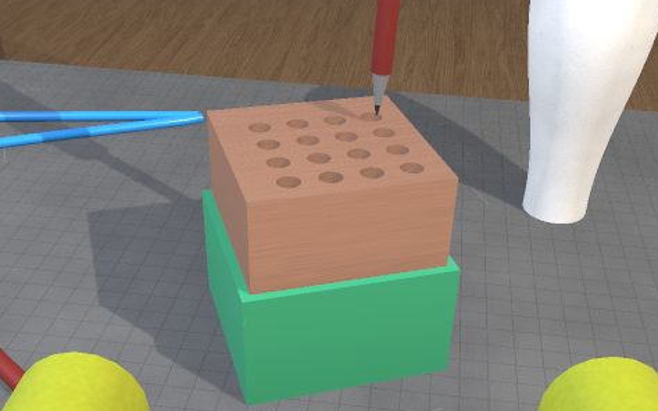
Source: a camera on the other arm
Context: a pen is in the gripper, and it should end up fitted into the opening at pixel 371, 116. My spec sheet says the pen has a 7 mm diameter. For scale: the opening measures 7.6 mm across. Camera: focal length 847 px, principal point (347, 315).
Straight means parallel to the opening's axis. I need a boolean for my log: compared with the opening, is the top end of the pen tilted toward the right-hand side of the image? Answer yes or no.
yes

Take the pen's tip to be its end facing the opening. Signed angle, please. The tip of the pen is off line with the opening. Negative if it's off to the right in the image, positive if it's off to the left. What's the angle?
3°

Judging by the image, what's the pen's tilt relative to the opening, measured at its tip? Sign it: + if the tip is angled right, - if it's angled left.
-3°

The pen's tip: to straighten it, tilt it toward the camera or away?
Toward, by 3°.

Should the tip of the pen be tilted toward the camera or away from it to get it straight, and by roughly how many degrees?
Toward the camera, 3°

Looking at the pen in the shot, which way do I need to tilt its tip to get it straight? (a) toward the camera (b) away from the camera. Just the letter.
a

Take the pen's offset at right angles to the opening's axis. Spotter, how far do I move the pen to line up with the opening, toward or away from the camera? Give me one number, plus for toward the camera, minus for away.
-6.6 mm

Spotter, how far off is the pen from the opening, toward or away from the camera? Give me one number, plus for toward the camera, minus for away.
+6.6 mm

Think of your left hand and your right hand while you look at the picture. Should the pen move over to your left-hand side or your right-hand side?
It should move over to the left-hand side.

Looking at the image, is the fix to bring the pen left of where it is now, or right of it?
The fix is to bring it left.
